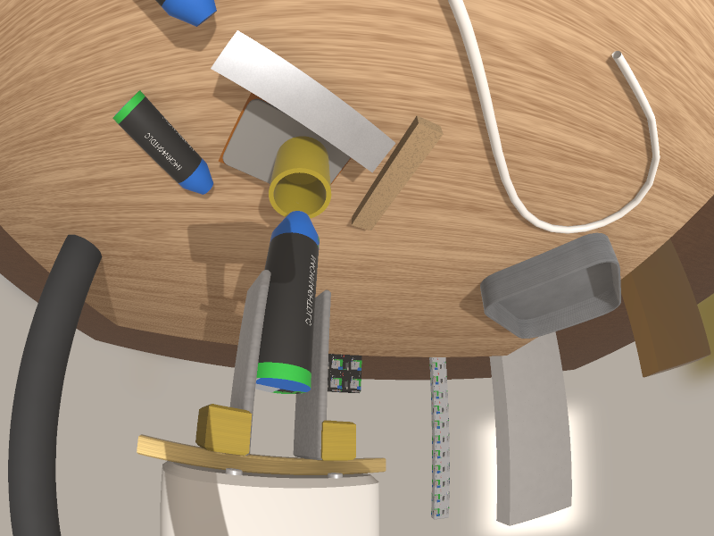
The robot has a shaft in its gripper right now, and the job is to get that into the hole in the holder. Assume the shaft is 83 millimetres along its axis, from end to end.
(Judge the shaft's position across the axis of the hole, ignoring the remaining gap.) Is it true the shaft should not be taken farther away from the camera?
Yes
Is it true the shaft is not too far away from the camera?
No
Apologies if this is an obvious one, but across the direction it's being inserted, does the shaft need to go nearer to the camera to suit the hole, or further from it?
nearer
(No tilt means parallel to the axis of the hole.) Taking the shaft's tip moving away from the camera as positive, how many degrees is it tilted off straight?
-7°
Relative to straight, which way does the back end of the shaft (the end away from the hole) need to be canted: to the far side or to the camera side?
Camera side
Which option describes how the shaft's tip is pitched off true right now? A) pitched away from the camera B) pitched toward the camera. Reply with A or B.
B
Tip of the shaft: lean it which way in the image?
Left
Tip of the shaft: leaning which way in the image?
Right
